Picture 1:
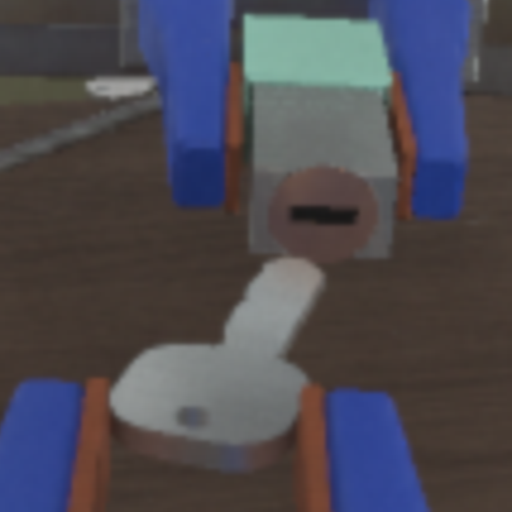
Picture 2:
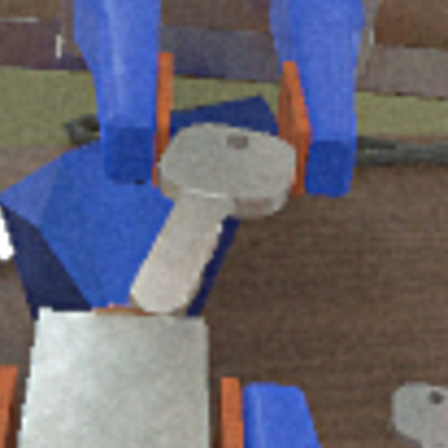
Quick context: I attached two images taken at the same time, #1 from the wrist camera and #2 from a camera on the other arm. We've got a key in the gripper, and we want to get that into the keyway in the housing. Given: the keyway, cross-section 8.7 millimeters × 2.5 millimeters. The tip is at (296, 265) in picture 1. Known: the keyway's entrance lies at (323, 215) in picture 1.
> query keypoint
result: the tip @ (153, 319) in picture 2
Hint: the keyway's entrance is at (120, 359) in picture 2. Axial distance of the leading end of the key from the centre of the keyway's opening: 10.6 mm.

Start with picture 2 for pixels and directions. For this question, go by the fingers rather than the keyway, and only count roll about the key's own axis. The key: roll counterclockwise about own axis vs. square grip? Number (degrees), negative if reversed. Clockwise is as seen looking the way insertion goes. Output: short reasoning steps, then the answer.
Across its tip, its midline runs from (144, 317) to (163, 321)
Square in the fingers, that would run from (144, 316) to (163, 321)
So it's rolled about 1° clockwise
Answer: -1
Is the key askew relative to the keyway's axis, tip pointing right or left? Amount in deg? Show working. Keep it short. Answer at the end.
Tip at (153, 319)
30 mm back along its center line: (218, 188)
If it were straight, that would be at (157, 201)
The difference has a component of 59.6 px right
At about 7.2 px/mm, that's 59.6 / 7.2 = 8.3 mm
Its tail end leans asin(8.3 / 30) = 16° that way, so its tip points left
Answer: 16 degrees left
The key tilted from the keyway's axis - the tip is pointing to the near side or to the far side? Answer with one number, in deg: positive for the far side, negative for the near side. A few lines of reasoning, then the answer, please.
Tip at (153, 319)
30 mm back along its center line: (218, 188)
If it were straight, that would be at (157, 201)
The difference has a component of 20.6 px to the near side
At about 6.42 px/mm, that's 20.6 / 6.42 = 3.2 mm
Its tail end leans asin(3.2 / 30) = 6° that way, so its tip points to the far side
Answer: +6
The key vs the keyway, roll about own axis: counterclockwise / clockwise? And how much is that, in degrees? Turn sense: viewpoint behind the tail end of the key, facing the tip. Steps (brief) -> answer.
Across its tip, its midline runs from (144, 317) to (163, 321)
Matched to the keyway, that would run from (144, 317) to (163, 321)
So it's rolled about 0°
Answer: 0 degrees
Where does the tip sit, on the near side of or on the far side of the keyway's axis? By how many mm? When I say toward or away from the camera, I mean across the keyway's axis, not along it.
1.4 mm to the far side
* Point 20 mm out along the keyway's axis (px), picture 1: (331, 298)
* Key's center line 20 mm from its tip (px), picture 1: (251, 336)
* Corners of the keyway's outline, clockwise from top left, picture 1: (289, 205), (358, 208), (356, 225), (288, 222)
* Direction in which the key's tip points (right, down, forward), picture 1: [0.24, -0.50, 0.83]
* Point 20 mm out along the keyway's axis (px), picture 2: (126, 267)
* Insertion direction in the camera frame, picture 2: [0.00, 0.63, -0.77]
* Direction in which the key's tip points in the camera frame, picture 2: [-0.28, 0.68, -0.68]
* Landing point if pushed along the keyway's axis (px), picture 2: (152, 371)
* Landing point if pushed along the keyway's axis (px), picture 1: (293, 223)
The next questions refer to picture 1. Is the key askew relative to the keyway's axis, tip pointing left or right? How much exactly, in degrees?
15 degrees right
